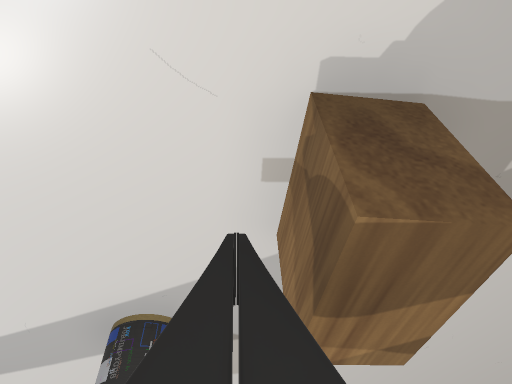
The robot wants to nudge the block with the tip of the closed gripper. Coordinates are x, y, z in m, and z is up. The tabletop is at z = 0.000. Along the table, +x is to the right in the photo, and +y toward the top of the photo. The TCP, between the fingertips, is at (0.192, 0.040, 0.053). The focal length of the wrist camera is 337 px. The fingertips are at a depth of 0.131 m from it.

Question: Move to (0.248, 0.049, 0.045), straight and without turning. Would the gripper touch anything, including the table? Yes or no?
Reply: Yes
